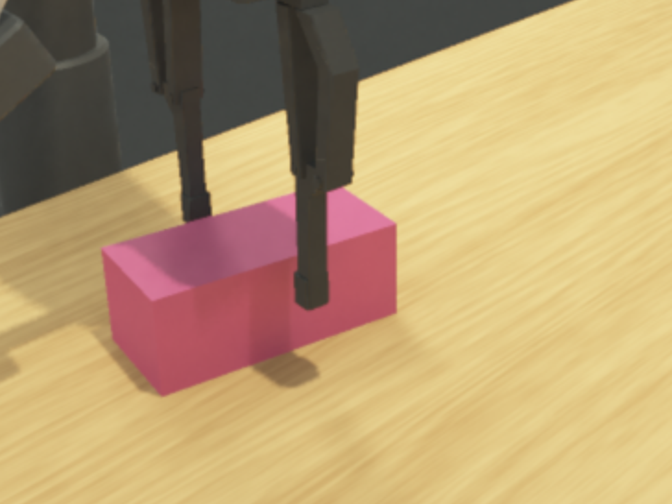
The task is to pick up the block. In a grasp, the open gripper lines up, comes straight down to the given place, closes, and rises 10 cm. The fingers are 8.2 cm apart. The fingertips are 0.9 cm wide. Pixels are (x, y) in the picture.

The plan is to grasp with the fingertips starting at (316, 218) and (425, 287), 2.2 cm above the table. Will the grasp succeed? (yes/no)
yes
